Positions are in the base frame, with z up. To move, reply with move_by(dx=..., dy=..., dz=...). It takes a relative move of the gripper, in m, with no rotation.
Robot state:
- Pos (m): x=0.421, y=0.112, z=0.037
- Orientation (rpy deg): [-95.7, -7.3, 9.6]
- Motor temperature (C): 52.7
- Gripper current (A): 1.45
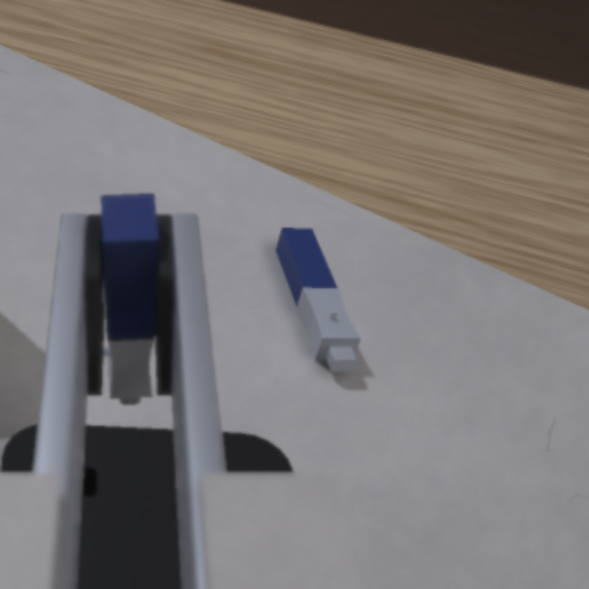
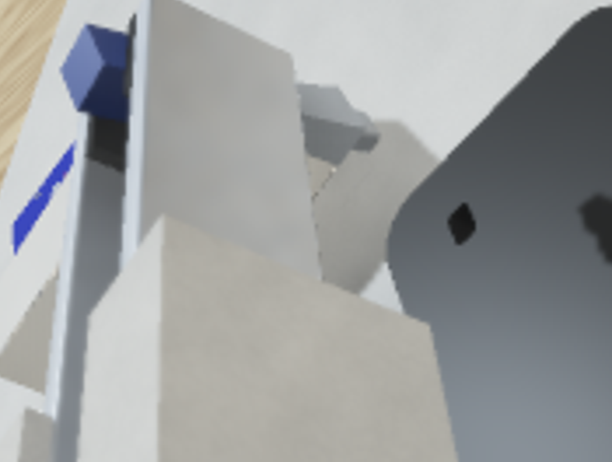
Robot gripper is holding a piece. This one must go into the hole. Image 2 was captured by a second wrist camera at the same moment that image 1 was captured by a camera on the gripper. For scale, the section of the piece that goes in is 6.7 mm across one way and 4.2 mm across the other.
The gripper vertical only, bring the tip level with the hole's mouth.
move_by(dx=0.000, dy=0.000, dz=-0.027)

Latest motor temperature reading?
52.7 C
